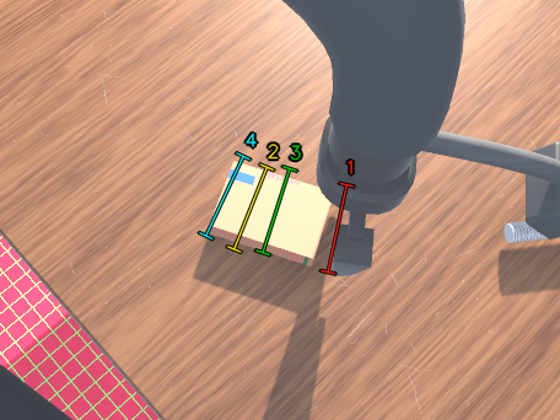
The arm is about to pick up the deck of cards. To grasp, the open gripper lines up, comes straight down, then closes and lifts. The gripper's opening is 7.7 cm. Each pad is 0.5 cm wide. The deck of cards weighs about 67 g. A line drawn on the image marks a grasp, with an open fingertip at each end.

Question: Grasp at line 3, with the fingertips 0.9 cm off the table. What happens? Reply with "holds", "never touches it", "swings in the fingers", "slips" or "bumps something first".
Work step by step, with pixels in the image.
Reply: Open fingertips: [262, 252] and [289, 168]
Way in: clear.
The fingers overlap it by 0.8 cm from their tips.
Width at the pads: 5.9 cm
Once gripped, the pads press on it head-on.
Weight: about 67 g
Center of mass: [271, 212], 0.3 cm horizontally from the middle of where it's gripped
The pads can hold that.
Answer: holds
